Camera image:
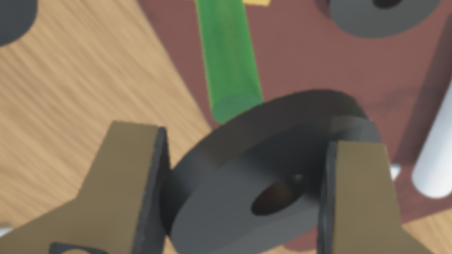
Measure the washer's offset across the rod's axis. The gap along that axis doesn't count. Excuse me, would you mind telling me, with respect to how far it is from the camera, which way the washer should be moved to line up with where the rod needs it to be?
Farther from the camera
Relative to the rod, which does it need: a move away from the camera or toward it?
away
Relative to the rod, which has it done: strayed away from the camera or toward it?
toward
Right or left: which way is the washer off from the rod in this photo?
It's off to the right.
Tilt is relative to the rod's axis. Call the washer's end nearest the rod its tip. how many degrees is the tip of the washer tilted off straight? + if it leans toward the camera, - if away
+3°
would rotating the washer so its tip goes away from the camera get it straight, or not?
yes
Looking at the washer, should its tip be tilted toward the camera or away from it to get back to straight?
away
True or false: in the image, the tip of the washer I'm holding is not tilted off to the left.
False
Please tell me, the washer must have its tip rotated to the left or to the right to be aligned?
To the right.
